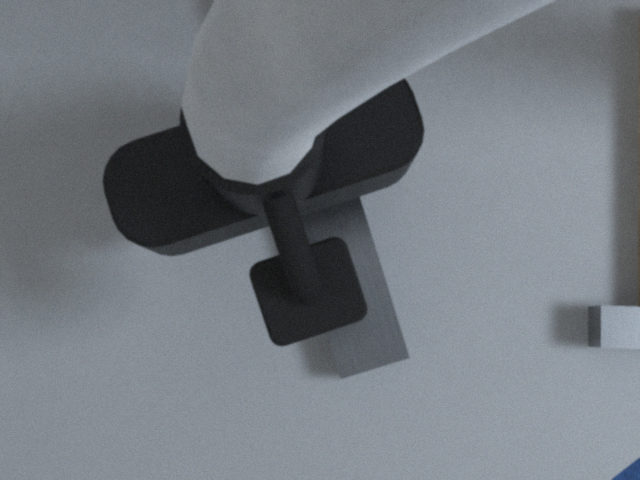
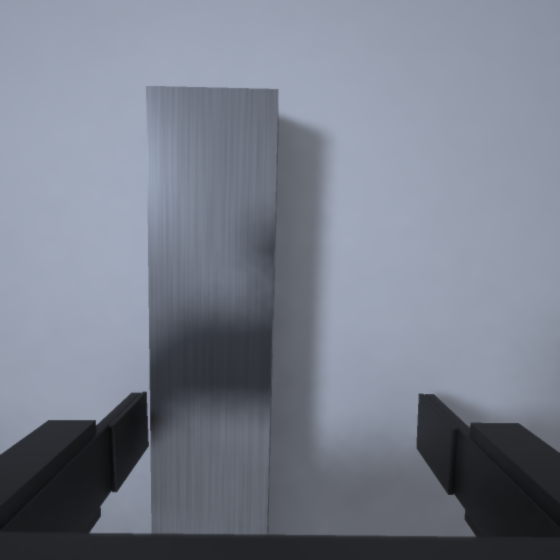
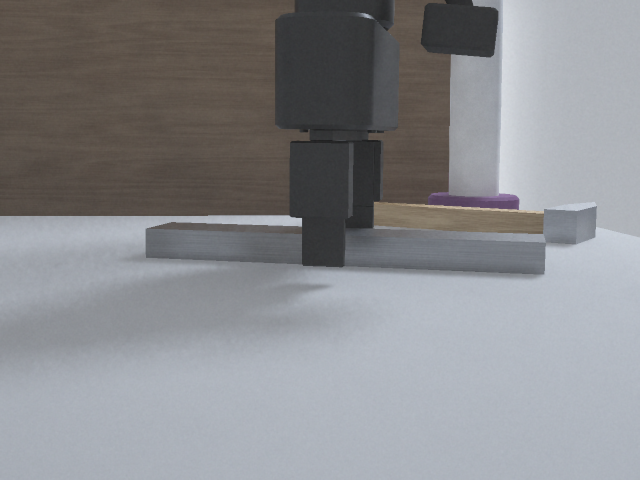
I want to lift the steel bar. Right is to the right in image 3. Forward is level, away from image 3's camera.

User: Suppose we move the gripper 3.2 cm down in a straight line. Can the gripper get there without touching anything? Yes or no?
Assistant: No
